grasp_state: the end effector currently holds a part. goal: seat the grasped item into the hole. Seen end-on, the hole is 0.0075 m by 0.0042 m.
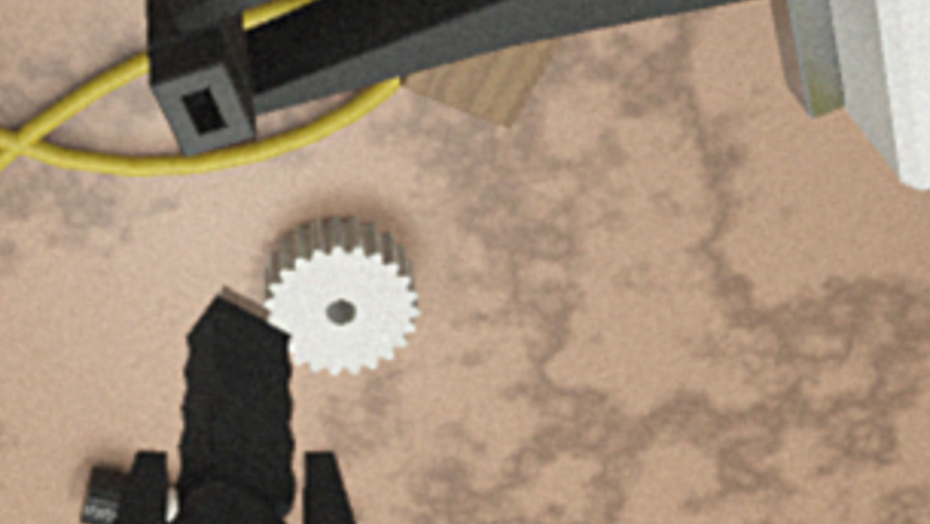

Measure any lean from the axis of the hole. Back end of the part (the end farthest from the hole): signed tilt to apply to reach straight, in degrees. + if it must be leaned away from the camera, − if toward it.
14°
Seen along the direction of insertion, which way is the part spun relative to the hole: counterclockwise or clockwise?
It's spun counterclockwise.
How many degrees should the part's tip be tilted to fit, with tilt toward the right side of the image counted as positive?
-4°
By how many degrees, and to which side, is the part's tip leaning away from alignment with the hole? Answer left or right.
4 degrees, right
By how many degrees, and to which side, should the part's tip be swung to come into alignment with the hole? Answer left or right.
4 degrees, left
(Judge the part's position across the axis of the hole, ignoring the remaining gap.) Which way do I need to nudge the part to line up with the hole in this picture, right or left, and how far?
Left, 2.4 mm
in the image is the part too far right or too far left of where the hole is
too far right
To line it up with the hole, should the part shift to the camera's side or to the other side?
the camera's side
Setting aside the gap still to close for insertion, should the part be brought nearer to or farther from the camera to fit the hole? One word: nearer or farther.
nearer
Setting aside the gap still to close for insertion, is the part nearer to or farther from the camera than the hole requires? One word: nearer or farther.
farther
